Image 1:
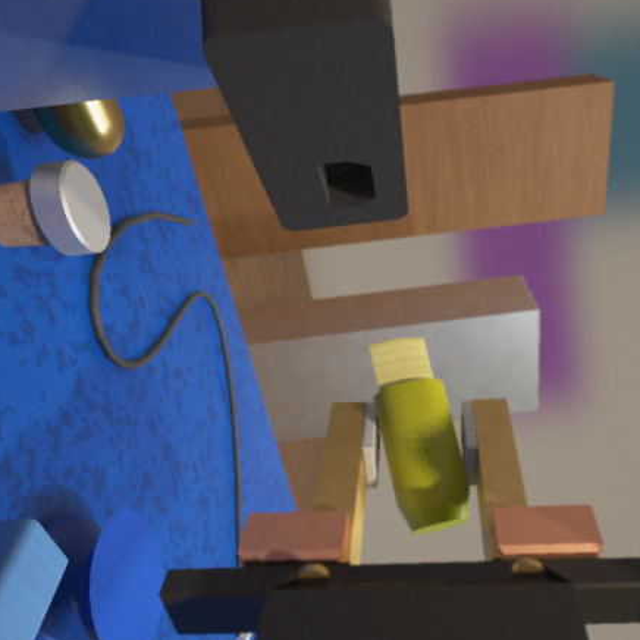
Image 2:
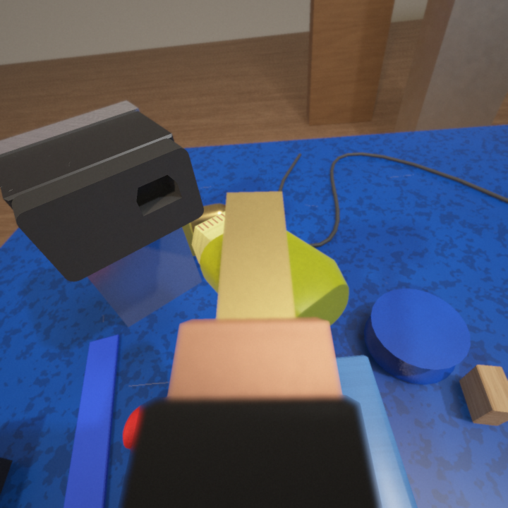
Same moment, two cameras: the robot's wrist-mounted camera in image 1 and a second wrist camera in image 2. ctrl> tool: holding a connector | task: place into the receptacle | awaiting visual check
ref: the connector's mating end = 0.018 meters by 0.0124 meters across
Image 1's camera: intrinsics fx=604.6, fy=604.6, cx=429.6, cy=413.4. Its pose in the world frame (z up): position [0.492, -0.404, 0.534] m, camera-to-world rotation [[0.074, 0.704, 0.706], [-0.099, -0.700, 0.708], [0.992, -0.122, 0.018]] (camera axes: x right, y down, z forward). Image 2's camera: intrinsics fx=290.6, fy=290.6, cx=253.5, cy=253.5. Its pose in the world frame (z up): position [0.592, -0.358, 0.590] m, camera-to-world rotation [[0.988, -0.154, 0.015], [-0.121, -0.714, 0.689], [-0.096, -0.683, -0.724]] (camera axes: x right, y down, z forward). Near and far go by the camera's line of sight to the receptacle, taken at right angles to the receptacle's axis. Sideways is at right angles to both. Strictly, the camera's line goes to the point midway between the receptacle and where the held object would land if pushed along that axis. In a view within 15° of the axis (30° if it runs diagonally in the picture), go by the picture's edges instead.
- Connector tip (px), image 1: (398, 353)
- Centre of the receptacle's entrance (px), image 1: (348, 185)
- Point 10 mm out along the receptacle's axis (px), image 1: (352, 220)
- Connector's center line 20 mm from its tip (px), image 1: (417, 432)
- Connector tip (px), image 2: (218, 233)
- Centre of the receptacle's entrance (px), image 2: (158, 194)
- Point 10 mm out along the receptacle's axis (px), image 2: (168, 205)
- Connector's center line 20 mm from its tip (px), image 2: (257, 265)
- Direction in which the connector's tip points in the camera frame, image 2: [-0.58, -0.46, 0.67]
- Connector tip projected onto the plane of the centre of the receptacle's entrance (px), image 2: (157, 176)
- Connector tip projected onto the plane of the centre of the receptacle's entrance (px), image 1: (378, 187)
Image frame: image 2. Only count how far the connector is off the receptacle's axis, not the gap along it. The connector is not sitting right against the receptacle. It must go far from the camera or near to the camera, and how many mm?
Far from the camera, by 6.0 mm.
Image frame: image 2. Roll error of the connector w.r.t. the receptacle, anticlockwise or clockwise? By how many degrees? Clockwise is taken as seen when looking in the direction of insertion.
1° clockwise
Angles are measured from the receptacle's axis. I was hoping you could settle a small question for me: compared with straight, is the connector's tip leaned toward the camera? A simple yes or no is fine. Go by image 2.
No
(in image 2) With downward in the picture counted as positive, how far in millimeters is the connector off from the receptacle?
-4.8 mm
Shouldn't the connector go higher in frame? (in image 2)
No
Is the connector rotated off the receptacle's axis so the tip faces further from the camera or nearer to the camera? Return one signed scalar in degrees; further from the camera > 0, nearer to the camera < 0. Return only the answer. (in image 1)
+1
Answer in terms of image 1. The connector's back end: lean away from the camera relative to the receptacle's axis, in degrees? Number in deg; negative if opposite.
-1
